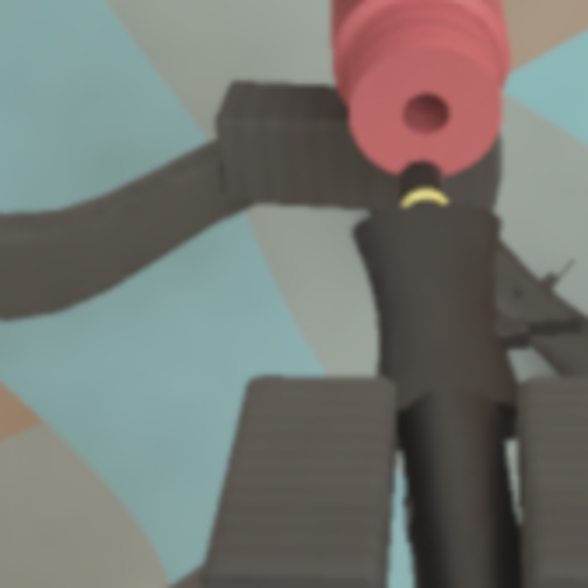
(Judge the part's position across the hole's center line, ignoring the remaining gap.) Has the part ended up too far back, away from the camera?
No
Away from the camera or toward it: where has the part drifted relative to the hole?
Toward it
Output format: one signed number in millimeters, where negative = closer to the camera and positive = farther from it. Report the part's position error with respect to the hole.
-1.8
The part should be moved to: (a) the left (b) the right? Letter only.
b
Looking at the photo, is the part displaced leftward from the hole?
Yes
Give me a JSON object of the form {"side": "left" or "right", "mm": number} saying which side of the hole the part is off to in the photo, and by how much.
{"side": "left", "mm": 1.0}
